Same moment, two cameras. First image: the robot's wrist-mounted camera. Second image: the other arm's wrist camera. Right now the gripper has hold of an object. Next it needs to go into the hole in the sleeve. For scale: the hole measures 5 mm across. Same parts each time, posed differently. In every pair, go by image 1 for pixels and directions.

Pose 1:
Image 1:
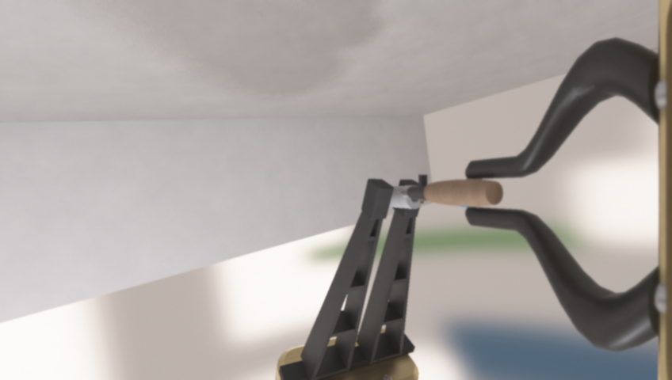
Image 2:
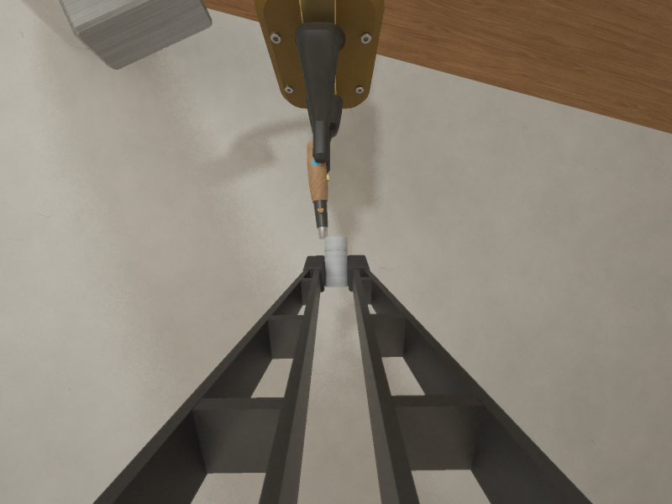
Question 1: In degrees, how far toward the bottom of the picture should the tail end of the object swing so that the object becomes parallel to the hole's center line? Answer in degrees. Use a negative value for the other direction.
0.1
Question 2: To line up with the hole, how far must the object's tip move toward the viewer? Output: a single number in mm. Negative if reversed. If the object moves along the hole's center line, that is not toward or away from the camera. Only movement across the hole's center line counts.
-6

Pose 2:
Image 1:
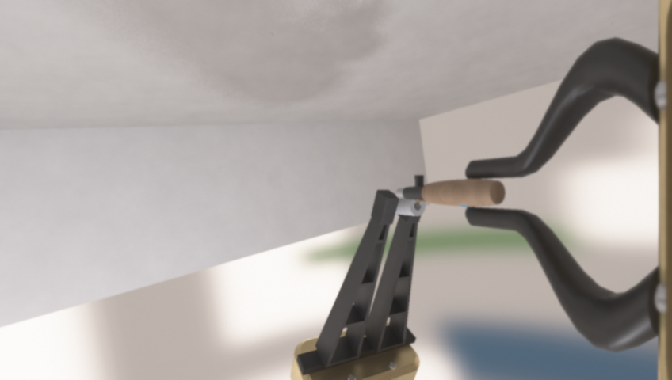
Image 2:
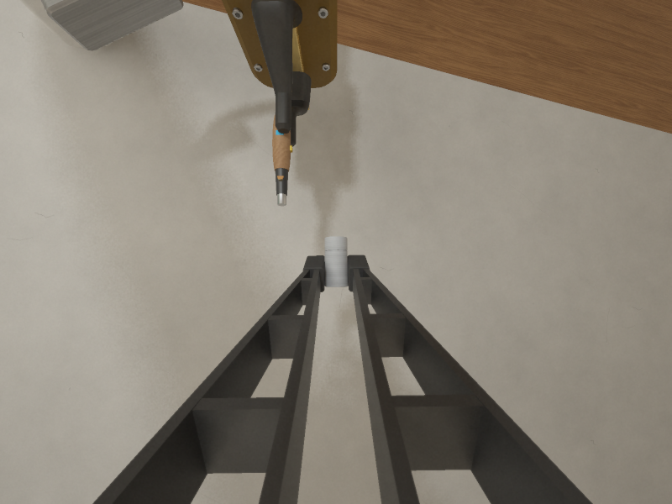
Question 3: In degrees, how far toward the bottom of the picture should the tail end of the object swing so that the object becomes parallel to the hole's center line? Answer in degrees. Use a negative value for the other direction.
0.4
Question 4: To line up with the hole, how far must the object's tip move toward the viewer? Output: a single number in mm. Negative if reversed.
-29
